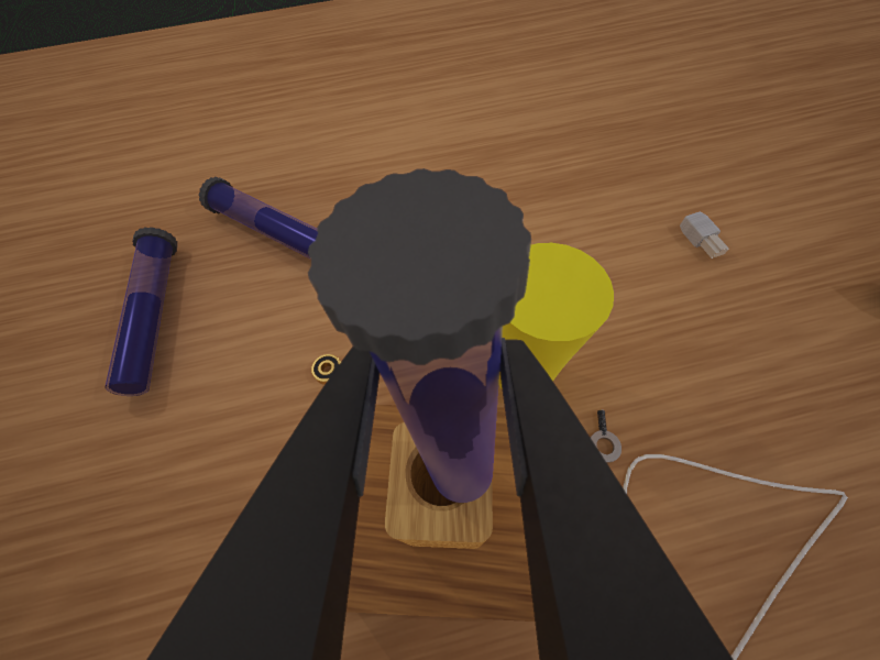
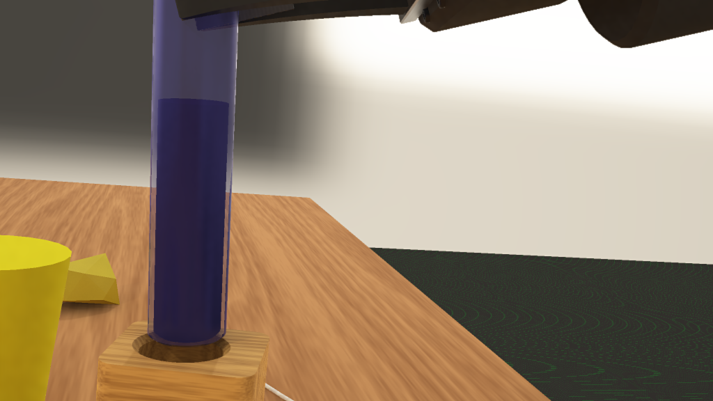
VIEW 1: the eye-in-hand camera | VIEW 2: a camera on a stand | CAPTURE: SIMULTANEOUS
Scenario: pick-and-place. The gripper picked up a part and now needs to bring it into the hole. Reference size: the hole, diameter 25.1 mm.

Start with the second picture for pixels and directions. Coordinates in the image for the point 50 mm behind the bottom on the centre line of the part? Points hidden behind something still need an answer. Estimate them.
(191, 176)
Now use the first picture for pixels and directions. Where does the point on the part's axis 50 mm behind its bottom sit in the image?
(454, 431)
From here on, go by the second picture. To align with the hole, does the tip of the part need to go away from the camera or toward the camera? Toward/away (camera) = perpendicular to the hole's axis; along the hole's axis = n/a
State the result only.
Toward
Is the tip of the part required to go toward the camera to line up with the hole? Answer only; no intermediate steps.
Yes
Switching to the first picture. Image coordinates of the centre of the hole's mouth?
(441, 471)
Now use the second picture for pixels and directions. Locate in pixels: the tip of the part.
(187, 334)
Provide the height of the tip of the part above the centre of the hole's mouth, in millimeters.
1 mm
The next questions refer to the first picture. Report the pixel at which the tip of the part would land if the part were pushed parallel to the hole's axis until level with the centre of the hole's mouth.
(462, 471)
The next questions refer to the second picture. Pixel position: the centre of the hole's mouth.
(182, 345)
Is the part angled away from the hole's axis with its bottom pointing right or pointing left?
Right
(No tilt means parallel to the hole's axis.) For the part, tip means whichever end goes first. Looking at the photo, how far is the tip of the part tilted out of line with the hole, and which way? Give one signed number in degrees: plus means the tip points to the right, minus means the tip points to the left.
3°
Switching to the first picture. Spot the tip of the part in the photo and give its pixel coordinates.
(462, 470)
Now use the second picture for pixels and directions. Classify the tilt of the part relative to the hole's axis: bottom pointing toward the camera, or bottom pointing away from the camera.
Away
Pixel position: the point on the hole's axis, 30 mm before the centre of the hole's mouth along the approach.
(189, 248)
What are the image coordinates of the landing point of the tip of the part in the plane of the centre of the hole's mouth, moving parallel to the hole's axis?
(186, 336)
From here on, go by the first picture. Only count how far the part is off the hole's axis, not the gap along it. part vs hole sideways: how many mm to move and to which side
8 mm, left
